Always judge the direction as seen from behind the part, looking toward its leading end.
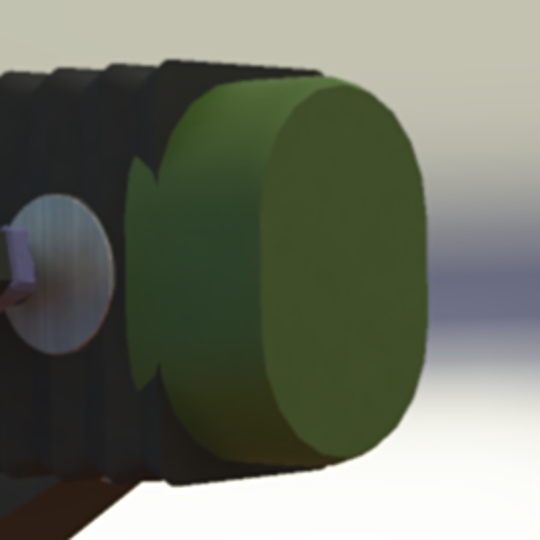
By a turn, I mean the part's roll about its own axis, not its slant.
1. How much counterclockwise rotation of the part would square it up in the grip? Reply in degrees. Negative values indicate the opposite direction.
5
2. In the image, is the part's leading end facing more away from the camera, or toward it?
toward
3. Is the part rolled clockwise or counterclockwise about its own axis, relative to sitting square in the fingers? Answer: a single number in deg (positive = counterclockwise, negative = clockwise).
-5
